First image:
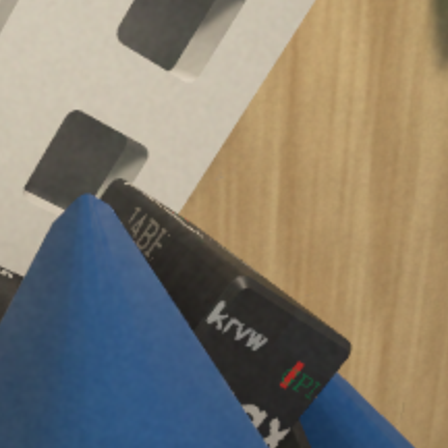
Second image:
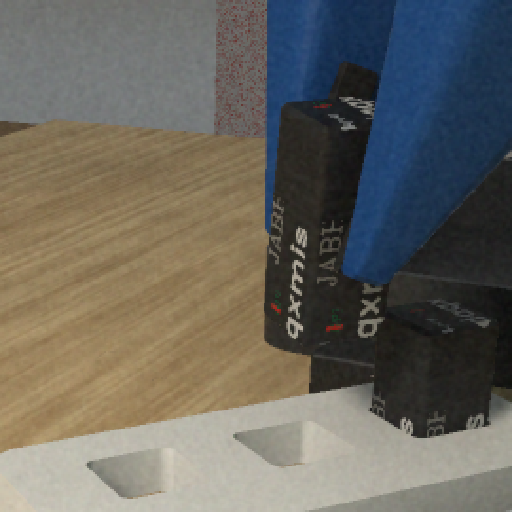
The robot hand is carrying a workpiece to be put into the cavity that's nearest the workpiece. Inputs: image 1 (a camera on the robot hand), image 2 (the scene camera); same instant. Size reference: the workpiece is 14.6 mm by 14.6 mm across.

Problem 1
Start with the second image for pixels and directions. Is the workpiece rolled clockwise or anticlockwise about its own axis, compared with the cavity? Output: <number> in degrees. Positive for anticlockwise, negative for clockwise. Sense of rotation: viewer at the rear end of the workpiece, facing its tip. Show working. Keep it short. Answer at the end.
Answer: Across its tip, its midline runs from (284, 330) to (358, 320)
Matched to the cavity, that would run from (286, 331) to (356, 319)
So it's rolled about 4° clockwise
Answer: -4
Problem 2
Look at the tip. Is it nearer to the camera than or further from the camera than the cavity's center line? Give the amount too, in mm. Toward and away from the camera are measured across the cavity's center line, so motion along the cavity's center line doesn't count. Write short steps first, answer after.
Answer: The second image: tip at (321, 325), cavity at (294, 442)
The first image: tip at (125, 247), cavity at (86, 173)
Let g be the gap along the axis, d the offset away from the second image's camera, and s the offset to the right in the second image
s ≈ 3.4 mm
In the second image it looks 18.7 mm out along the axis: 0.92 g + 0.39 d = 18.7
In the first image it looks 10.1 mm out along the axis: 0.47 g + 0.82 d - 0.33 s = 10.1
Solving: g = 19.2 mm, d = 2.7 mm
Answer: 2.7 mm further
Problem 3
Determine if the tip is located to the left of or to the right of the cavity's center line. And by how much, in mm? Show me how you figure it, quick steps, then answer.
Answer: Tip at (321, 325), cavity at (294, 442)
Gap along the axis ≈ 19.3 mm
Pushed straight in, it lands at (315, 437)
Its miss has a component of 21.2 px to the right
Scale that way ≈ 6.22 px/mm
Offset = 21.2 / 6.22 = 3.4 mm
Answer: 3.4 mm right
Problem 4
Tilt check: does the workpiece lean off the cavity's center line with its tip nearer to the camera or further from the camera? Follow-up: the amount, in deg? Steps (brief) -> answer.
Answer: If it were straight, the workpiece would be seen about 72° from end-on
It's seen about 67° from end-on
Its rear end leans 72 - 67 = 5° nearer to the camera, so its tip points further from the camera
Answer: 5° further
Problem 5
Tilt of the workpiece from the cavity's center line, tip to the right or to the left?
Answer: Left
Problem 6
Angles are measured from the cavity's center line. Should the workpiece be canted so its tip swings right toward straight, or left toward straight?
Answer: Right
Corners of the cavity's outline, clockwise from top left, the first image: (71, 105), (153, 150), (99, 236), (18, 196)
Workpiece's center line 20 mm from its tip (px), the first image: (188, 311)
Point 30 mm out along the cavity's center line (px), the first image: (181, 252)
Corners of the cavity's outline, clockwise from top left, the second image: (229, 434), (309, 418), (361, 451), (277, 468)
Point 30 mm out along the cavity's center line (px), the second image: (302, 263)
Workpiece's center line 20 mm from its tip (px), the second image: (334, 203)
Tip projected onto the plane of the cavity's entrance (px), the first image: (73, 198)
